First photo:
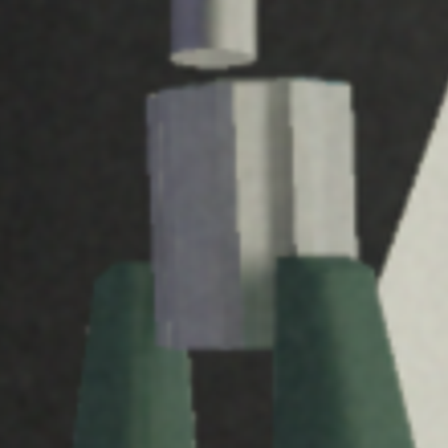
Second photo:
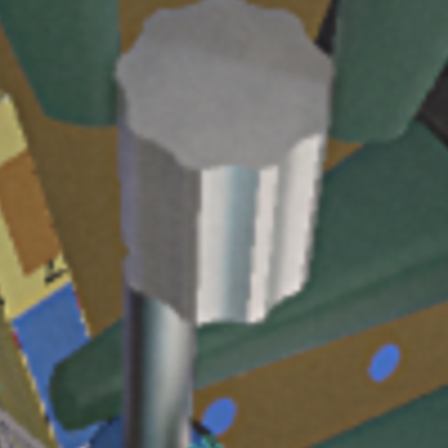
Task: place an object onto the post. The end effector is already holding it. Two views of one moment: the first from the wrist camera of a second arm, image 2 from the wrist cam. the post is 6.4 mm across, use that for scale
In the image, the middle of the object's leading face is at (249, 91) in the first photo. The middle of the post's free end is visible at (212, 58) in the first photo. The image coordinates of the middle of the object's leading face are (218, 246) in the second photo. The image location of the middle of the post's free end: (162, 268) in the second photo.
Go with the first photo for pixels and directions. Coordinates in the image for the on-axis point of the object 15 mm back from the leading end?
(257, 294)
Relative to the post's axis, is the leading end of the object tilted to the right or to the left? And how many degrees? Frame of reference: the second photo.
Right, 1 degree
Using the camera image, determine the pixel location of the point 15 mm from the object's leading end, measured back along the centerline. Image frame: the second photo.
(224, 118)
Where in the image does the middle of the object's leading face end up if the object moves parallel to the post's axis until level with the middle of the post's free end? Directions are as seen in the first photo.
(249, 48)
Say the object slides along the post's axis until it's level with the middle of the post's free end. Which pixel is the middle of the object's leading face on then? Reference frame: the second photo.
(216, 272)
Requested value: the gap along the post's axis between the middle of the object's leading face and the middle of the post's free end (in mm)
3.1 mm
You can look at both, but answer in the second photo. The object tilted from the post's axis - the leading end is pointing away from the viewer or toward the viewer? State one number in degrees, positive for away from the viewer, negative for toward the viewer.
+4
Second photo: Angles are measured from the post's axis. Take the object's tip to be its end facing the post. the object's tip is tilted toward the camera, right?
no
